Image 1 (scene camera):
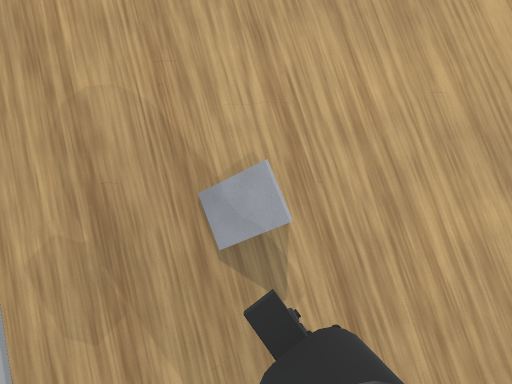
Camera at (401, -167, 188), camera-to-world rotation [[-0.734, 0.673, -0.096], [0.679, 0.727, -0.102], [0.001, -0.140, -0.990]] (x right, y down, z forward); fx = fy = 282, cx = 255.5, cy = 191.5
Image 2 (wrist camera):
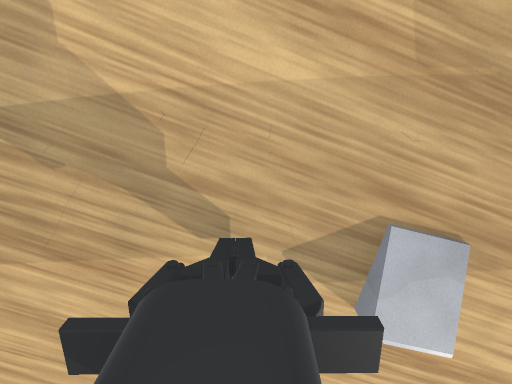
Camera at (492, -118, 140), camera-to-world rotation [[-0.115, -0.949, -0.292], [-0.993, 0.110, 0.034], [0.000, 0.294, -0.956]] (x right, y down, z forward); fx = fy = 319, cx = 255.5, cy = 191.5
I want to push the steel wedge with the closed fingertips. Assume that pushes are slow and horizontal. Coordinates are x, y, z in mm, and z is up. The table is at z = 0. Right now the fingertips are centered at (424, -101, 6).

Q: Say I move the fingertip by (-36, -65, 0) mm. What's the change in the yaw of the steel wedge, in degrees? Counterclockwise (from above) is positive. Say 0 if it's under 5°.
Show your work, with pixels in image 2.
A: The push goes from (235, 248) to (376, 301).
In image 2, it goes mostly right.
The center of mass is at (411, 296).
The push's line passes below the center of mass.
Pushing right, below the center of mass, turns it counterclockwise.
Answer: 18

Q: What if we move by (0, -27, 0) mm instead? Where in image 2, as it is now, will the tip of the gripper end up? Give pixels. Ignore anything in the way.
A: (294, 242)

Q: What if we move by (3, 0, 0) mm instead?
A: (234, 242)

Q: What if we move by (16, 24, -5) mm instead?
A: (181, 218)
